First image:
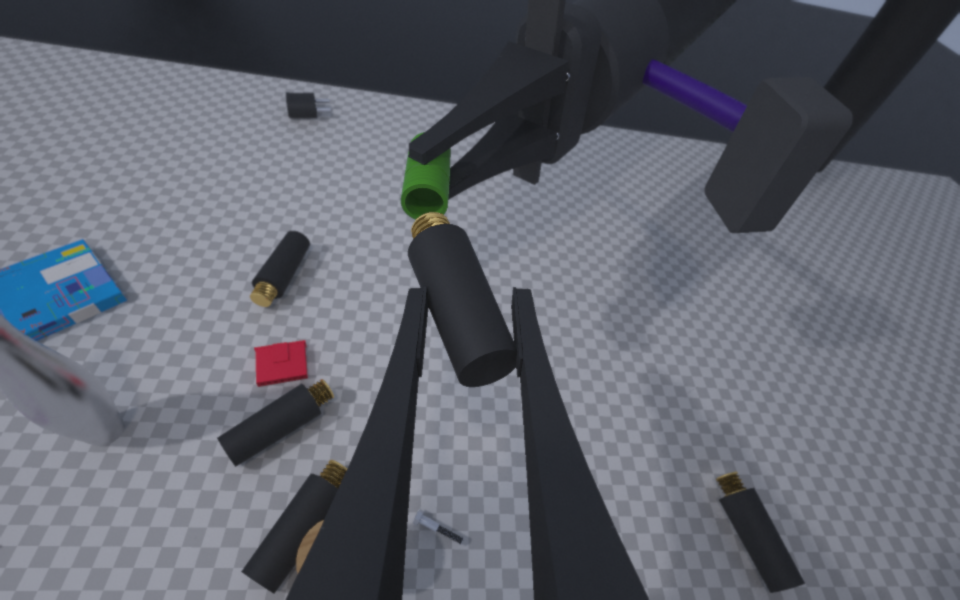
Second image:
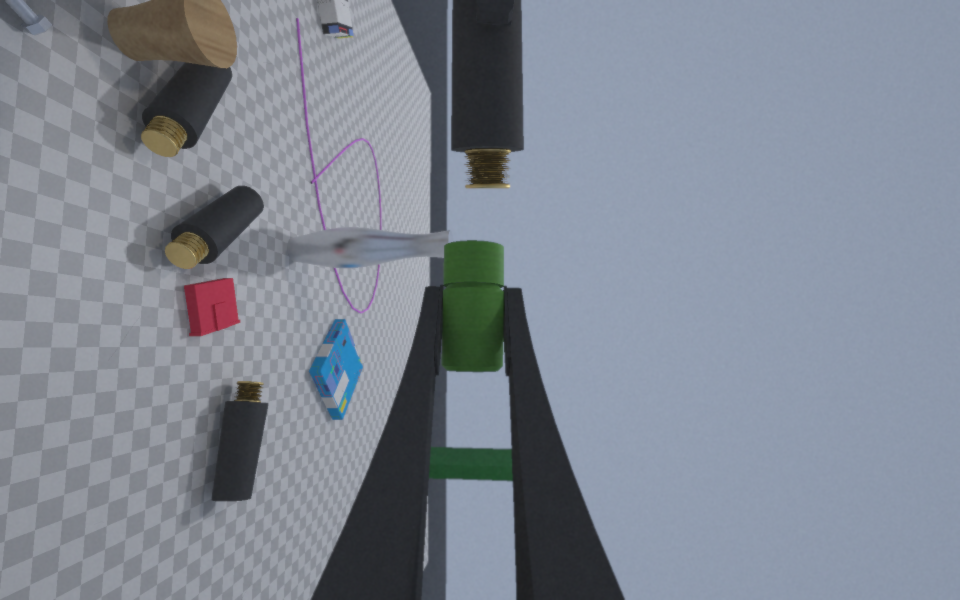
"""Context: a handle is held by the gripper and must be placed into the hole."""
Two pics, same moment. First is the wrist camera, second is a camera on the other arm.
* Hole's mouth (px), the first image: (424, 203)
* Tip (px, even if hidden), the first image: (429, 226)
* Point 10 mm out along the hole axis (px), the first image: (422, 219)
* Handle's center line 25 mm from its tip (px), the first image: (448, 271)
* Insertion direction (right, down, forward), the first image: [-0.01, -0.78, 0.63]
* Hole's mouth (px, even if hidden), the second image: (474, 247)
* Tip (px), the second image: (487, 188)
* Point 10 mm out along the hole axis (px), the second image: (474, 218)
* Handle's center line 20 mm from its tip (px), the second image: (487, 125)
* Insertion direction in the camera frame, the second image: [-0.01, 0.99, -0.11]
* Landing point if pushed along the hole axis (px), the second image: (486, 245)
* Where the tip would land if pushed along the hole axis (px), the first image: (432, 195)
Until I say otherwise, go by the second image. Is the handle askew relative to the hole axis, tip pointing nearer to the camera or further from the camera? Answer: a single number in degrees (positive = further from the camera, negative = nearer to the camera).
19
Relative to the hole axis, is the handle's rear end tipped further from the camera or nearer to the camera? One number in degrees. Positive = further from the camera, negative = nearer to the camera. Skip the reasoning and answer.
-19
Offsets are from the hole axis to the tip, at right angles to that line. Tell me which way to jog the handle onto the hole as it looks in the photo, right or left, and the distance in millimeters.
Left, 4 millimeters
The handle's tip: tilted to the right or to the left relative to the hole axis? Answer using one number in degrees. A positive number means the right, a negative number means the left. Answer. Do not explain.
1
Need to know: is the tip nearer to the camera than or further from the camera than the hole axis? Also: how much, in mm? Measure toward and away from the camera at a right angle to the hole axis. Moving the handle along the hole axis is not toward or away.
4 mm nearer
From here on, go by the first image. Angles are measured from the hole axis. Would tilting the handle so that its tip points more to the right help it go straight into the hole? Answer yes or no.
yes
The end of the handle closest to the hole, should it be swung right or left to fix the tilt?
It should be swung right.
